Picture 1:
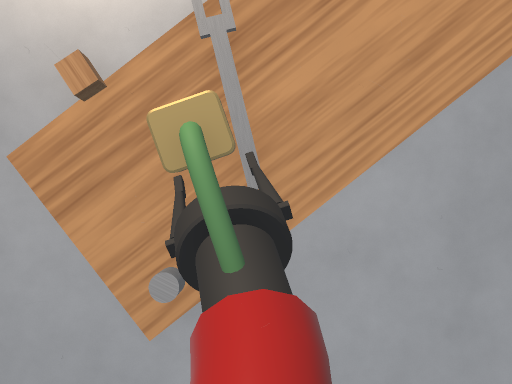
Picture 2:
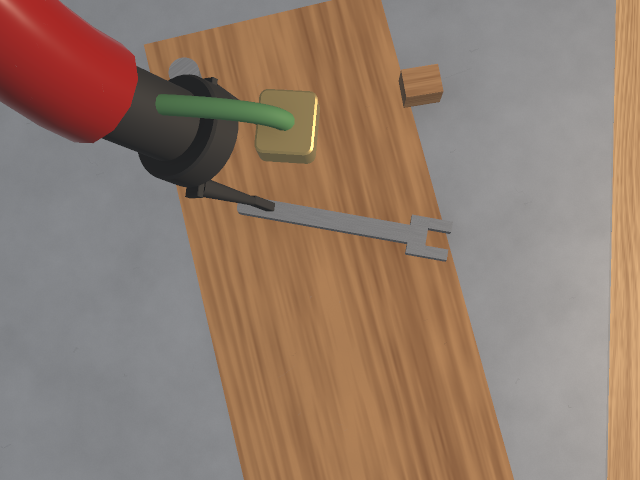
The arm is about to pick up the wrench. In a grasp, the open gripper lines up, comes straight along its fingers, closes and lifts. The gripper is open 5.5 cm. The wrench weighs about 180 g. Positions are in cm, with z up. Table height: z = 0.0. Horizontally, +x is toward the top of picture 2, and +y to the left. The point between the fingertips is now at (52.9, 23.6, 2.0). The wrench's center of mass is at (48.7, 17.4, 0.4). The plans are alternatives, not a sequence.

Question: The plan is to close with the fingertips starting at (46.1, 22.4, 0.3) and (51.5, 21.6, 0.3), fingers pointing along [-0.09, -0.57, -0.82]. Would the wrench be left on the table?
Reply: No.

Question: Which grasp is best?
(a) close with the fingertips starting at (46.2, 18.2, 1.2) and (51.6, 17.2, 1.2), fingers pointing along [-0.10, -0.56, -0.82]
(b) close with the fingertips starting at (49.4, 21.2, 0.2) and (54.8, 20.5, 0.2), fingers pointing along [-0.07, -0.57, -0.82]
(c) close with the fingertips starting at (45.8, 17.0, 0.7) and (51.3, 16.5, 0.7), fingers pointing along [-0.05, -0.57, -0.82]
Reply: (c)

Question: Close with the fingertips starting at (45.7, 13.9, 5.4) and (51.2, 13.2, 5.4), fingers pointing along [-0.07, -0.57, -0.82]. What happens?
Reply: The fingers miss it, and close on air.

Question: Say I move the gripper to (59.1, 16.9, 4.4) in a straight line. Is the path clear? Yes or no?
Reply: Yes

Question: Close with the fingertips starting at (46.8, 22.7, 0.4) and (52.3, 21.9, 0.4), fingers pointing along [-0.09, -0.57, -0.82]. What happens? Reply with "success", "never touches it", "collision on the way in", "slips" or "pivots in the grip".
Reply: success

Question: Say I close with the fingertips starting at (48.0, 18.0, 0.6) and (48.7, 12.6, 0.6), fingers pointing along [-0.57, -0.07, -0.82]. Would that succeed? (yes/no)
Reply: no

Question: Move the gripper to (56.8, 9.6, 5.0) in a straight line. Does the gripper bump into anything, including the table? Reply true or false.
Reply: false

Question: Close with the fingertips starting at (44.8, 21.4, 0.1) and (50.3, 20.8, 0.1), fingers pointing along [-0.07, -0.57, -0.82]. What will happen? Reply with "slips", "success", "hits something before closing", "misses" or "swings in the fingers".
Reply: hits something before closing
